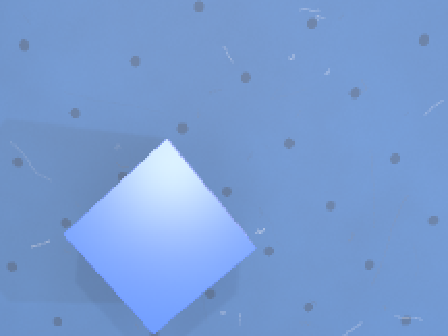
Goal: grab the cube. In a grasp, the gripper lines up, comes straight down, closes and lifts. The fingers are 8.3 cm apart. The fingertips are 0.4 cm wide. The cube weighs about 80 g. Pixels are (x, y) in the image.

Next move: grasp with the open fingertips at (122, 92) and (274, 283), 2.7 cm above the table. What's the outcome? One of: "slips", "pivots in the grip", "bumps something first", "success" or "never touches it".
success
